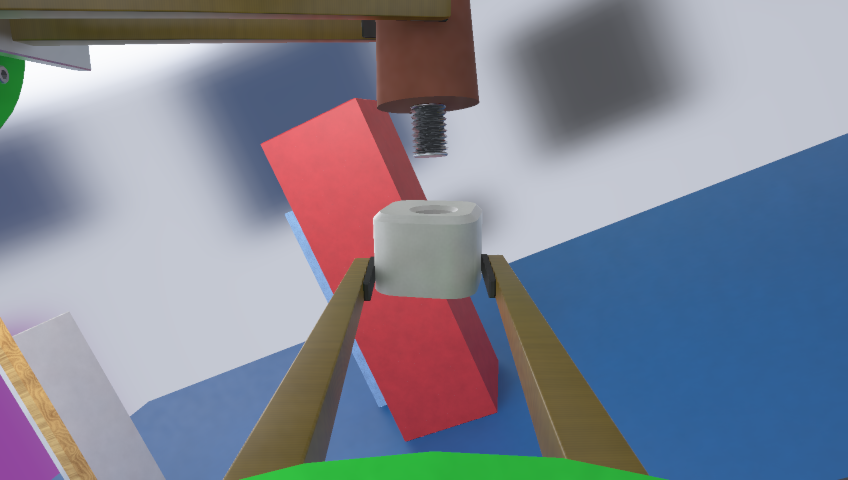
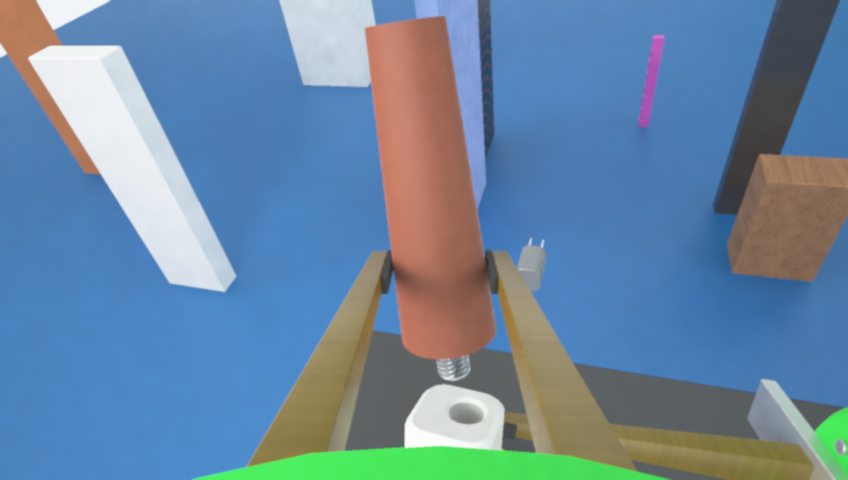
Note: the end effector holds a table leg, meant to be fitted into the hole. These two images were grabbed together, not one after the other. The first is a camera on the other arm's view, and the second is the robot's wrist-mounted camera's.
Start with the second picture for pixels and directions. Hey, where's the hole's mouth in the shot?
[466, 410]
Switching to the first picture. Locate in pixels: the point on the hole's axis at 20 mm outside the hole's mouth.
[433, 135]
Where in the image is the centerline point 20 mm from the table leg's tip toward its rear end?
[426, 82]
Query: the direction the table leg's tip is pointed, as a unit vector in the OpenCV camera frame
[0.05, 0.99, 0.09]
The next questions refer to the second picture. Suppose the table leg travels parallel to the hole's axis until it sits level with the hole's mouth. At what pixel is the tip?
[452, 409]
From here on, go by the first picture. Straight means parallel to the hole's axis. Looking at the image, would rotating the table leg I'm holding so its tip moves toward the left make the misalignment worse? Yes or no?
No
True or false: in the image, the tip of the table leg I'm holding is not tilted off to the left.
True
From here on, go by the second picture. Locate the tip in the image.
[454, 371]
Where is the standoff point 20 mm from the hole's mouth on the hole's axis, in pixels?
[469, 354]
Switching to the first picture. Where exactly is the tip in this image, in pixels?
[430, 156]
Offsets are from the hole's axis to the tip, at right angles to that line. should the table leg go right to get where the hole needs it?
yes
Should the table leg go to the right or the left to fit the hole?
It should go to the right.
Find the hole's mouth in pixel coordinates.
[433, 209]
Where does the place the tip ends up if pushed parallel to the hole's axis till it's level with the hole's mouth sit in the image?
[431, 206]
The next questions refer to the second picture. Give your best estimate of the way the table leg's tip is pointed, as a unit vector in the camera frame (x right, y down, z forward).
[0.14, 0.93, 0.35]
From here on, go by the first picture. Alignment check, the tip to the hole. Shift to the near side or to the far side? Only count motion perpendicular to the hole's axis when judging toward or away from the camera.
Near side
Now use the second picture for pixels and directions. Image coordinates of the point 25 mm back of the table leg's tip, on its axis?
[444, 298]
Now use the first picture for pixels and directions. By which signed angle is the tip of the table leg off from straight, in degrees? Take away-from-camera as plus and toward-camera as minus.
-9°
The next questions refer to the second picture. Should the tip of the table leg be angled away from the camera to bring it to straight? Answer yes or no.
no
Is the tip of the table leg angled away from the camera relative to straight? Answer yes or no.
yes
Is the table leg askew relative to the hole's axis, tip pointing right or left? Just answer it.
Right
